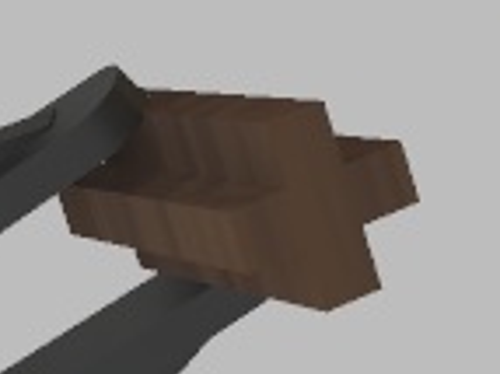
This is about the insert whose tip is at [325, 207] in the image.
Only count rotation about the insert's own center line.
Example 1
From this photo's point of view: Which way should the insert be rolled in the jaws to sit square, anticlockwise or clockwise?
Anticlockwise
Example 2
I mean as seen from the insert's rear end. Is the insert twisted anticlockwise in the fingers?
Yes
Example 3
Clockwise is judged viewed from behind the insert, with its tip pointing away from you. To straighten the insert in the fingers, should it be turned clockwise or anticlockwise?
Clockwise
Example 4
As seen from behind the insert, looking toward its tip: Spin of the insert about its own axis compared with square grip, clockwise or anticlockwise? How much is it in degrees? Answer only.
Anticlockwise, 27°
